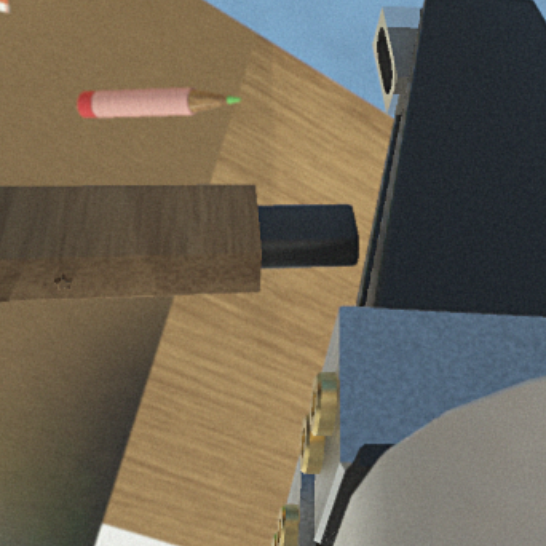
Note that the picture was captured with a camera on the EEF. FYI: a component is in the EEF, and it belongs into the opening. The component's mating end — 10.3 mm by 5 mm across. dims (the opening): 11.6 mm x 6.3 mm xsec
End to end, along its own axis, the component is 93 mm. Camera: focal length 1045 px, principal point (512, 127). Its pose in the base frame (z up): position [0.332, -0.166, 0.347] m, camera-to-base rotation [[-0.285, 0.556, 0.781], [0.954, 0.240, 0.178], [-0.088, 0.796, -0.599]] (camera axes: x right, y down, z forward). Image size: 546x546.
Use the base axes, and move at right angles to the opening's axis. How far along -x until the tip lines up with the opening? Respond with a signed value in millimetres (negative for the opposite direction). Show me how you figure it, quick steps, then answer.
Move down in the image ≈ -24.5 mm, along [0.54, 0.26, 0.80]
Move farther from the camera ≈ 23.4 mm, along [0.84, -0.17, -0.51]
x: -24.5 × 0.54 + 23.4 × 0.84 = 6.4 mm
Answer: -6.4

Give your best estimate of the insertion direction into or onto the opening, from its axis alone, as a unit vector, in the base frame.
[0.00, 0.95, -0.31]

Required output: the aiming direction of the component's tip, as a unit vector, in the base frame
[-0.04, 0.97, -0.25]

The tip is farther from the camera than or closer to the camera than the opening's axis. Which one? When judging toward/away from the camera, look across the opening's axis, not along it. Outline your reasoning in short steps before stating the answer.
Tip at (354, 234), opening at (384, 60)
Gap along the axis ≈ 10.4 mm
Pushed straight in, it lands at (431, 230)
Its miss has a component of 42.3 px closer to the camera
Scale that way ≈ 1.81 px/mm
Offset = 42.3 / 1.81 = 23.4 mm
Answer: Closer

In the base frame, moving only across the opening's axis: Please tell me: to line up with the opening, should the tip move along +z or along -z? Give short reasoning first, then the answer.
Move down in the image ≈ -24.5 mm, along [0.54, 0.26, 0.80]
Move farther from the camera ≈ 23.4 mm, along [0.84, -0.17, -0.51]
z: -24.5 × 0.8 + 23.4 × -0.51 = -31.5 mm
Answer: -z

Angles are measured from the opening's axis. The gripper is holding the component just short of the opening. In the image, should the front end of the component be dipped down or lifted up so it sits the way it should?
up

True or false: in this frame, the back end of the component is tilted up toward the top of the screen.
True

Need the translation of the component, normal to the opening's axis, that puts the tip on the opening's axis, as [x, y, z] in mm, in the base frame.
[6.4, -10.4, -31.6]

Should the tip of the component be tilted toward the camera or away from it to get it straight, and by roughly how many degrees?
Away from the camera, 4°

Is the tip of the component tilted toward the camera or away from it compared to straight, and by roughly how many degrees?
Toward the camera, 4°

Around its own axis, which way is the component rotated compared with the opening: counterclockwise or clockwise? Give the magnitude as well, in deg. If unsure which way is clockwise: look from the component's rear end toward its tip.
23 degrees counterclockwise
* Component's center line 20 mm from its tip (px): (193, 237)
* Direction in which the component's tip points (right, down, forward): [0.96, 0.01, 0.30]
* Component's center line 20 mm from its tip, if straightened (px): (193, 243)
